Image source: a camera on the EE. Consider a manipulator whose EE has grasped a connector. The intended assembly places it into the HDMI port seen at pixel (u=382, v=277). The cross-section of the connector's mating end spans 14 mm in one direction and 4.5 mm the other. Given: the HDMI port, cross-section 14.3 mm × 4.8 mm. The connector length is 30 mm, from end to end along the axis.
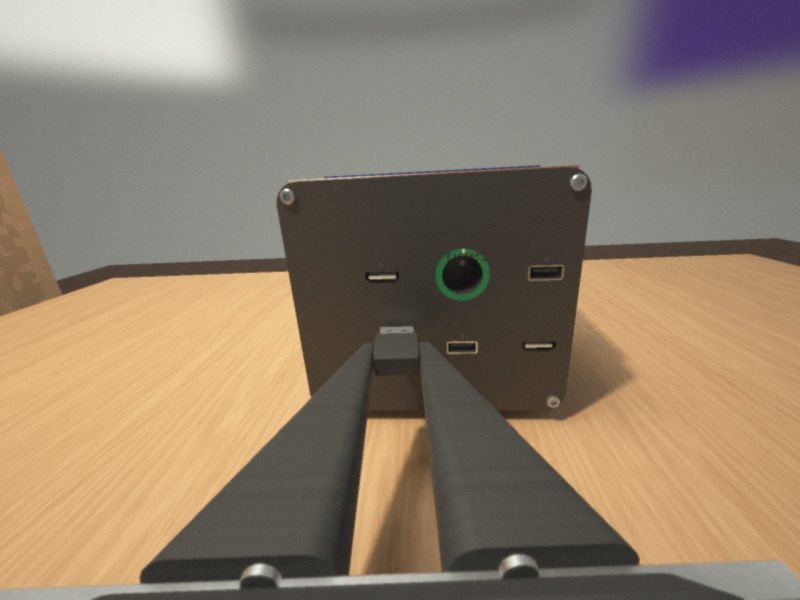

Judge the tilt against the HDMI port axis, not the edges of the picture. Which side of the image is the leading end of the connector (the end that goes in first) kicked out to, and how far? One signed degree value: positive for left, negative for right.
5.0°
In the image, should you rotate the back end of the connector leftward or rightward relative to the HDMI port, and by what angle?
Leftward, 5.0°
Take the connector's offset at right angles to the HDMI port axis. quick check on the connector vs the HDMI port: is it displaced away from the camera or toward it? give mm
away from the camera, 20.2 mm
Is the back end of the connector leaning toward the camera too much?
Yes
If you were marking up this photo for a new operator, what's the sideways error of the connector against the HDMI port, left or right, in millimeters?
Right, 13.1 mm
